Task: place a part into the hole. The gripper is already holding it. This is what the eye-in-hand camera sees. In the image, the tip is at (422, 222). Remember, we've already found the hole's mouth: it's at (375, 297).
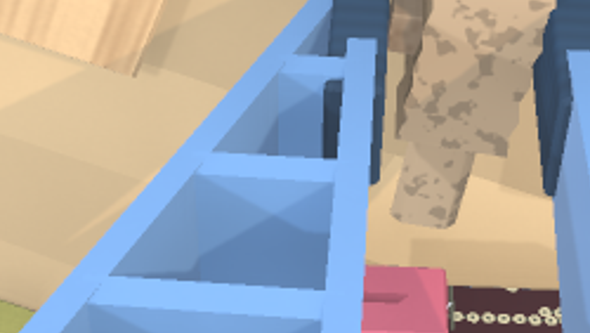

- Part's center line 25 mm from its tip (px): (472, 45)
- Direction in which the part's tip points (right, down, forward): [-0.14, 0.79, 0.60]
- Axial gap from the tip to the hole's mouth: 9 mm
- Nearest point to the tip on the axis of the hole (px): (376, 244)
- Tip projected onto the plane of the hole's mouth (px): (418, 275)
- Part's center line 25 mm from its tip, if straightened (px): (432, 57)
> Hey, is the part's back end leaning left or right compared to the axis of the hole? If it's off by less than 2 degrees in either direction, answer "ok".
Right
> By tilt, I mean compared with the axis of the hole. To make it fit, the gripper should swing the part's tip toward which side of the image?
Right
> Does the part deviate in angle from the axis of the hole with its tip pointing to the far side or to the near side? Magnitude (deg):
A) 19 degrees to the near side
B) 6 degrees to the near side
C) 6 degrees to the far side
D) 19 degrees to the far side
B
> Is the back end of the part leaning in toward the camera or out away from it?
away
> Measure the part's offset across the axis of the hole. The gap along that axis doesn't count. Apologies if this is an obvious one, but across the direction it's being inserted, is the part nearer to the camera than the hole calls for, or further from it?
further
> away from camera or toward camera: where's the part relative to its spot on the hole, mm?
away from camera, 4 mm
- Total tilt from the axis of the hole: 11 degrees
